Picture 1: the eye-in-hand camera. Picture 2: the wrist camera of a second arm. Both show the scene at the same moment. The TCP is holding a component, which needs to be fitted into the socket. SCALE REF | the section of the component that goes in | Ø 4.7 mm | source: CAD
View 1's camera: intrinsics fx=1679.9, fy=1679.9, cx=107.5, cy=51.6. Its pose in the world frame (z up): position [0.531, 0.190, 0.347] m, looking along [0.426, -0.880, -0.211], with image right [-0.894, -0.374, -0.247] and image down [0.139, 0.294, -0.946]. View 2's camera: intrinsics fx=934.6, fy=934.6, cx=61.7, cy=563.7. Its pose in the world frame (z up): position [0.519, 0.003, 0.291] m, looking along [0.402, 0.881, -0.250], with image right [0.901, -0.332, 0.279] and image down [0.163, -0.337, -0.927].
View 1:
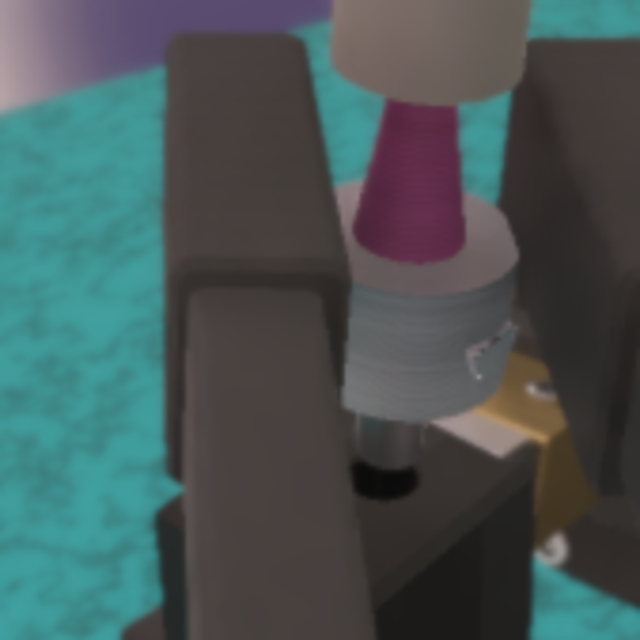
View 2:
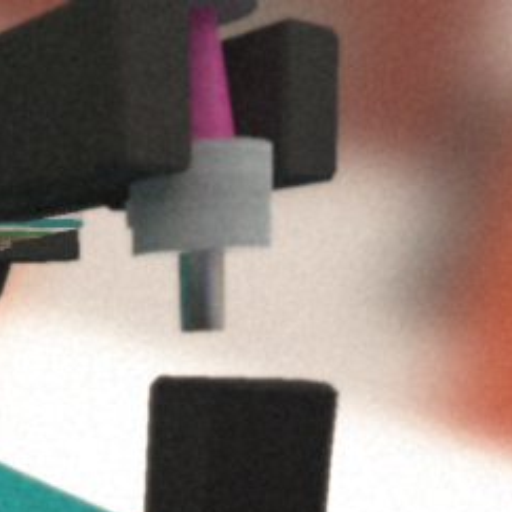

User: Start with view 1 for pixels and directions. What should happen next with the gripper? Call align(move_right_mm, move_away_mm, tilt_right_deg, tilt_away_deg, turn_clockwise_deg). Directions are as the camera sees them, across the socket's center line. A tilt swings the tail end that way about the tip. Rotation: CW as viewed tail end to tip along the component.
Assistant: align(-0.4, 2.9, -5, 1, 0)
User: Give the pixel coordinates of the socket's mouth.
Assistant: (382, 474)
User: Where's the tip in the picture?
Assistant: (387, 448)
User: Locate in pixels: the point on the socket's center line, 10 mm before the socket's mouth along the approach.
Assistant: (379, 356)
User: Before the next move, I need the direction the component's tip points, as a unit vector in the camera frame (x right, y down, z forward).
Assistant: [-0.01, 0.90, 0.44]
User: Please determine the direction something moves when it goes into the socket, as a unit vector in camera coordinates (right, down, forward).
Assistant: [0.09, 0.91, 0.41]
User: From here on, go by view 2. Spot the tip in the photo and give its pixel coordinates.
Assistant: (202, 331)
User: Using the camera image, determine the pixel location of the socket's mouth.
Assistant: (222, 377)
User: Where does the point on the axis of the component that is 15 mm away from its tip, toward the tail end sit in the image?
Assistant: (199, 174)
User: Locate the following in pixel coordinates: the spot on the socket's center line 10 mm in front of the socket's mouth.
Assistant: (228, 274)
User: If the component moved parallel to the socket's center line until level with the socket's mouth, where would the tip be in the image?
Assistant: (200, 376)
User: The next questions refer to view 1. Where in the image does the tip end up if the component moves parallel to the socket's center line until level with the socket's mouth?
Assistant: (388, 501)
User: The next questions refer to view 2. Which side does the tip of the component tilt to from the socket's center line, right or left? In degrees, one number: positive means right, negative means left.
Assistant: 4.5
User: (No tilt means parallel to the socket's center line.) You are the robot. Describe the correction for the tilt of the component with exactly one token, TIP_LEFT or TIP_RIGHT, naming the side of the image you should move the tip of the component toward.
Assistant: TIP_LEFT
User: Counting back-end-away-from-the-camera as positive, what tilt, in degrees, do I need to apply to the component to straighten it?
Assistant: 3.2 degrees
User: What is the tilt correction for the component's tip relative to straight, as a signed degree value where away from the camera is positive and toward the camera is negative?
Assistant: -3.2°
